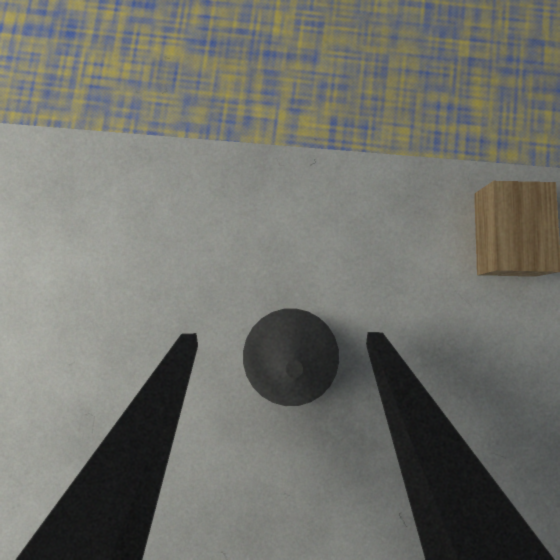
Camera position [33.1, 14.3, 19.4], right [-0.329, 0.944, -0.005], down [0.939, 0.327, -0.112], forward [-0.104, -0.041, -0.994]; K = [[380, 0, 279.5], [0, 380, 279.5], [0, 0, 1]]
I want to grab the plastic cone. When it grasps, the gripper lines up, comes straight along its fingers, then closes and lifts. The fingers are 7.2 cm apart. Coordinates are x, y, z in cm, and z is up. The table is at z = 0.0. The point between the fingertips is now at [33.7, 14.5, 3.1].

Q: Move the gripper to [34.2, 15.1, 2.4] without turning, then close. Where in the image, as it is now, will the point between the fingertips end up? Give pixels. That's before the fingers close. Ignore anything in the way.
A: [290, 351]

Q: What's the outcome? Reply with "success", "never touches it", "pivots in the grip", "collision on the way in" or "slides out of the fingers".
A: success

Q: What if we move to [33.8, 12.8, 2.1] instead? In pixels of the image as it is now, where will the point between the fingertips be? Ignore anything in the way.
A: [245, 326]

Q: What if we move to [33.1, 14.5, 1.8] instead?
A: [286, 325]
